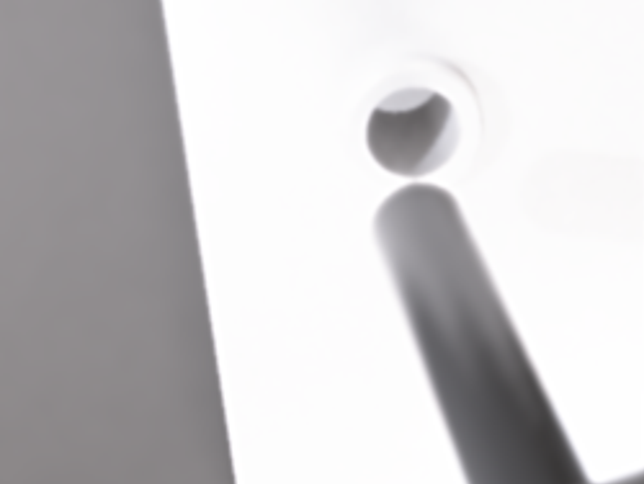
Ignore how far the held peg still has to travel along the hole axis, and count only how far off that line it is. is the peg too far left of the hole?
yes
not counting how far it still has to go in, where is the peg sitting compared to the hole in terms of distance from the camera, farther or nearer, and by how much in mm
farther, 3.9 mm
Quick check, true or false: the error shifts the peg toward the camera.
False
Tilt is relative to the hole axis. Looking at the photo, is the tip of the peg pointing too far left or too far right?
It's pointing too far left.
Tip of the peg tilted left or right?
Left
